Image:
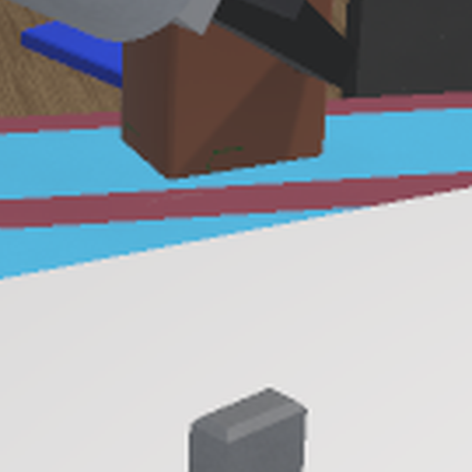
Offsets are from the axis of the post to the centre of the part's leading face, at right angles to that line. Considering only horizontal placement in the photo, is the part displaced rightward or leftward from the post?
It's displaced leftward.
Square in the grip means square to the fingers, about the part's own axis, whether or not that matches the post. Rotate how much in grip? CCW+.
+18°
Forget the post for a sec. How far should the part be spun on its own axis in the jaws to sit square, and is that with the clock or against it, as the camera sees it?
18 degrees against the clock
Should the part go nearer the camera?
Yes
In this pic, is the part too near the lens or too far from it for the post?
Too far
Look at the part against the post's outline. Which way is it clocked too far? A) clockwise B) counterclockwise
A
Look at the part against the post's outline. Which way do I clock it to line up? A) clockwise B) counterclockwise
B
